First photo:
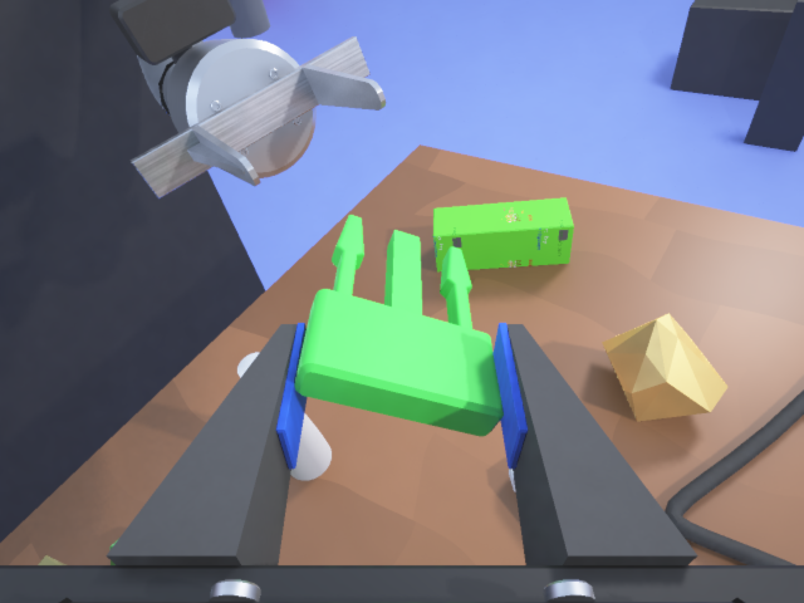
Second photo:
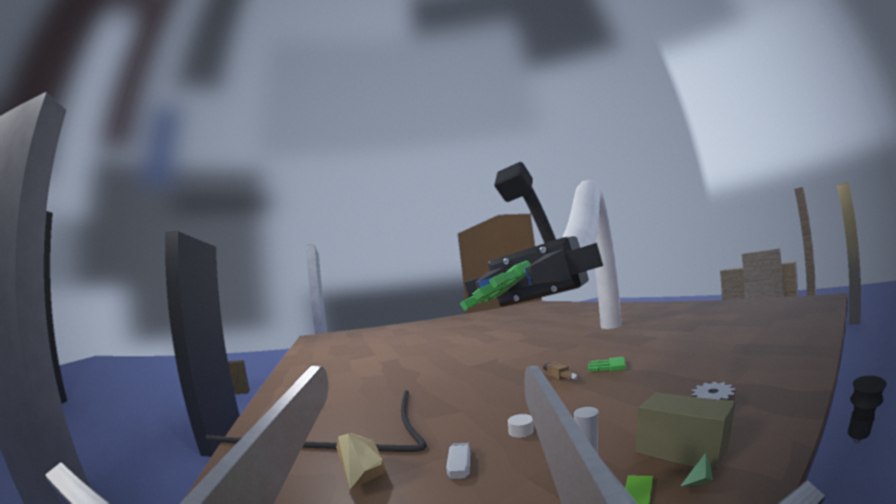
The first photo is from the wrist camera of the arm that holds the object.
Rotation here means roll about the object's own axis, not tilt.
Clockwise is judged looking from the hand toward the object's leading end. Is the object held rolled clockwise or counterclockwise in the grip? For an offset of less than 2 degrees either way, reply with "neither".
clockwise
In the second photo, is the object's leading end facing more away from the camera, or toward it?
toward
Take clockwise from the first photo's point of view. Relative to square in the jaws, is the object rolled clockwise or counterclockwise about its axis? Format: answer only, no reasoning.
clockwise
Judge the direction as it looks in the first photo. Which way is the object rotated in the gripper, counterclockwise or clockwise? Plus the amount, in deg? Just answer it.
20 degrees clockwise
